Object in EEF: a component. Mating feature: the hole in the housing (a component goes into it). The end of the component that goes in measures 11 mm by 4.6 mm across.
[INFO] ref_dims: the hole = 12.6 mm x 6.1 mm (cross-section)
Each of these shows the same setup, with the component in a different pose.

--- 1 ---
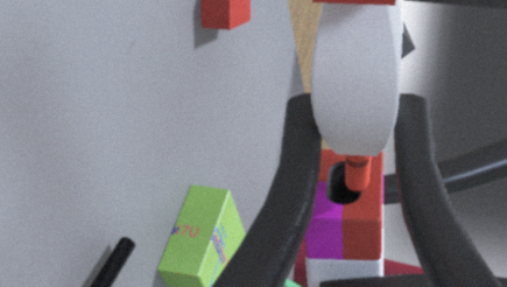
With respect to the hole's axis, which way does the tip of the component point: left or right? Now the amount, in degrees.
left, 1.2°

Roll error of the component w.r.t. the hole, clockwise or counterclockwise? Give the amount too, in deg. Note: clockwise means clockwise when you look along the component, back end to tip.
clockwise, 1.9°

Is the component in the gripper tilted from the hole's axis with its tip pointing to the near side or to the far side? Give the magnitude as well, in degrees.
far side, 5.0°

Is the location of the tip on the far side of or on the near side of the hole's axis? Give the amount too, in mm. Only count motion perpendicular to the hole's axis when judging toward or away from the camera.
0 mm

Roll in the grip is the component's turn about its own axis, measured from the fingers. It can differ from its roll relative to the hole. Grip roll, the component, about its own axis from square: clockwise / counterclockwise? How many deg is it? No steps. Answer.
clockwise, 4.1°

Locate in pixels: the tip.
x=358, y=171

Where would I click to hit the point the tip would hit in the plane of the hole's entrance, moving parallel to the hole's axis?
x=358, y=182

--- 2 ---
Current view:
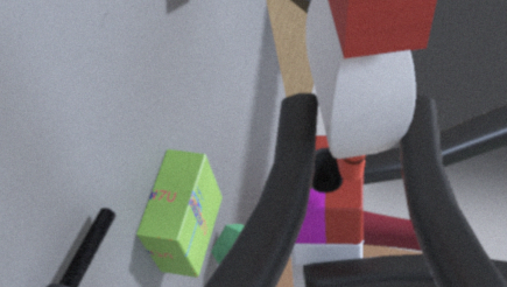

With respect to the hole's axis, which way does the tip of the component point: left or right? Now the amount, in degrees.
left, 3.2°

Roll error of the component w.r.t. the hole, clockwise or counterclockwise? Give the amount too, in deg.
counterclockwise, 13.3°

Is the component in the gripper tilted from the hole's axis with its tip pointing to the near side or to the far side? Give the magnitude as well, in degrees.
far side, 12.8°

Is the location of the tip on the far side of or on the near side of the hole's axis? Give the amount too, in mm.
near side, 2 mm

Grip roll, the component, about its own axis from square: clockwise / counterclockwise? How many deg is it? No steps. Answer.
counterclockwise, 12.9°

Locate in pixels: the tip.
x=348, y=159

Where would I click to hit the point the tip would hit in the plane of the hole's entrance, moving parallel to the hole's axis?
x=348, y=174

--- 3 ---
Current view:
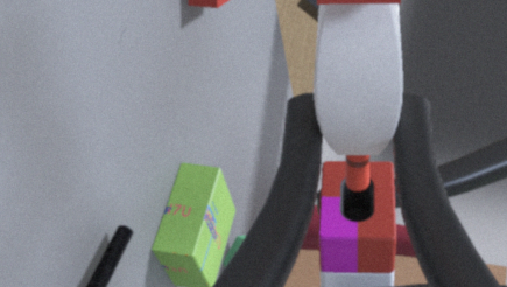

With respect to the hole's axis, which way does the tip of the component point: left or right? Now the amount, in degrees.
0.0°

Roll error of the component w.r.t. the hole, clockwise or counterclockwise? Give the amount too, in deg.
0.0°

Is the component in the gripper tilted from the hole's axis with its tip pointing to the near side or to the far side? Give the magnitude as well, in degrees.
0.0°

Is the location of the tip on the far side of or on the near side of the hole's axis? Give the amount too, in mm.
0 mm

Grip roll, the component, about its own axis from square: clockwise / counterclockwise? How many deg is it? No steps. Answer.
0.0°

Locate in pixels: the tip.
x=357, y=171

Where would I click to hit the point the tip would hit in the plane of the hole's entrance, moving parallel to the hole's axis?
x=357, y=197

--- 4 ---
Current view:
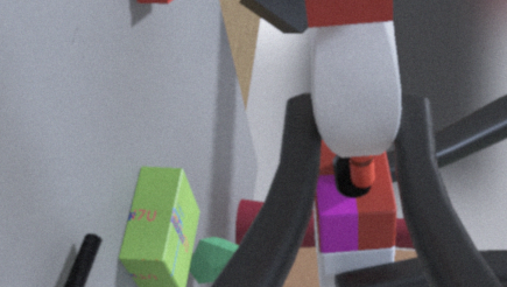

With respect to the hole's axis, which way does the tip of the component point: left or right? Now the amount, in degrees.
right, 3.3°

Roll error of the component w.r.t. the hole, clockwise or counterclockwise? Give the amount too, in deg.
clockwise, 4.0°

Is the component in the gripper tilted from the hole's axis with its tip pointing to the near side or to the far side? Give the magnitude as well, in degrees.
far side, 5.4°

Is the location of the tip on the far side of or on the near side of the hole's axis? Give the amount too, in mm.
far side, 1 mm

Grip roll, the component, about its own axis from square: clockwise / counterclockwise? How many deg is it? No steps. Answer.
counterclockwise, 2.9°

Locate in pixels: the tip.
x=362, y=167

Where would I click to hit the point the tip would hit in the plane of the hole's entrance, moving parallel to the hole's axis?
x=362, y=169

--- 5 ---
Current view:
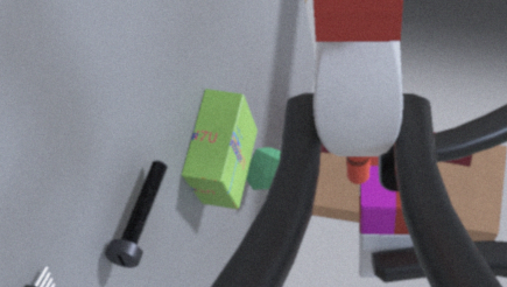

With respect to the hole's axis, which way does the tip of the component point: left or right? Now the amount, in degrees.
right, 0.3°

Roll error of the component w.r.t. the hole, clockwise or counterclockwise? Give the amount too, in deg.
counterclockwise, 0.4°

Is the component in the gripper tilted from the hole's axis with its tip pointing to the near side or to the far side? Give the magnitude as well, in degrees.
0.0°

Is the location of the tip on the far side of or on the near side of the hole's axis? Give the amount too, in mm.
near side, 8 mm

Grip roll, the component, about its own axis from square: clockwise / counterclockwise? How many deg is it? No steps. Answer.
counterclockwise, 0.4°

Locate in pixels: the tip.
x=358, y=163

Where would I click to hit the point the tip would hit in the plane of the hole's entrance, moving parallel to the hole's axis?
x=357, y=193

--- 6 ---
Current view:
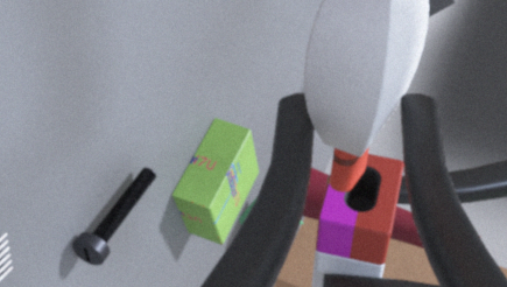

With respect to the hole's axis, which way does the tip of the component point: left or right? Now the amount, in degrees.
left, 0.9°

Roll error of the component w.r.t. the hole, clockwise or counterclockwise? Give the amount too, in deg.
clockwise, 14.1°

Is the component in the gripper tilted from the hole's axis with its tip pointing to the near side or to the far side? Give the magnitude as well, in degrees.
near side, 9.6°

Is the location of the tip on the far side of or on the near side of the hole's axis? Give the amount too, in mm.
near side, 8 mm

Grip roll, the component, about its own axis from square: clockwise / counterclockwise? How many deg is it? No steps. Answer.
clockwise, 22.9°

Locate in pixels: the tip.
x=347, y=176

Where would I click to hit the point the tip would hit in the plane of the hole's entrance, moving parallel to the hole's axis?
x=342, y=214

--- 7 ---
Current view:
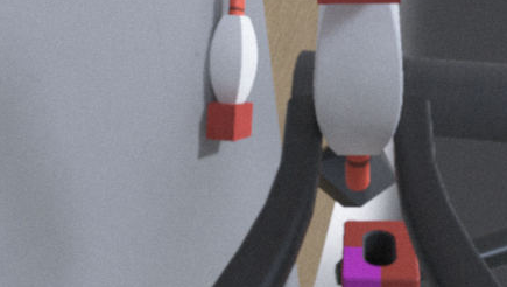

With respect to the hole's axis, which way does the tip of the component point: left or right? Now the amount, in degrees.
left, 0.1°

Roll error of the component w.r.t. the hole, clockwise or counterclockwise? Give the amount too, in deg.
0.0°

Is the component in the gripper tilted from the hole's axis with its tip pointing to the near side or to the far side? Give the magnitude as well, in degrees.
far side, 17.2°

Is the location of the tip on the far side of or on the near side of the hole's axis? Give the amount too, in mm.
0 mm

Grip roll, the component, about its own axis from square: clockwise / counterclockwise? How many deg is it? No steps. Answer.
0.0°

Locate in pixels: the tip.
x=357, y=171

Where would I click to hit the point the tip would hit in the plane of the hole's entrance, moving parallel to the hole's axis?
x=356, y=245

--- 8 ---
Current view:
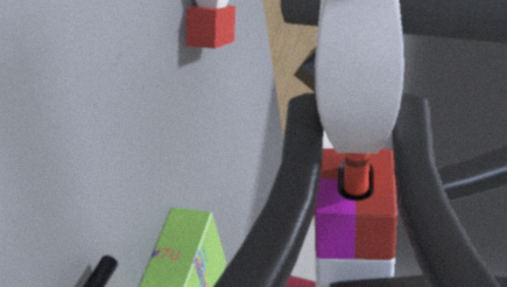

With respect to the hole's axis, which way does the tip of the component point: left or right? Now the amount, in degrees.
left, 0.2°

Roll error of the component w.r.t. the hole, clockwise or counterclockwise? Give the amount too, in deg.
0.0°

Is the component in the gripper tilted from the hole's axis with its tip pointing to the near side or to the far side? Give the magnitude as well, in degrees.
far side, 0.1°

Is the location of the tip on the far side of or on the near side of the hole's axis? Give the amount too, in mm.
0 mm

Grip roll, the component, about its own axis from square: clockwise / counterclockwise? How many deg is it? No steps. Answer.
0.0°

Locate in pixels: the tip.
x=356, y=178

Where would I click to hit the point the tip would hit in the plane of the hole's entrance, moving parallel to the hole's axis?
x=356, y=178
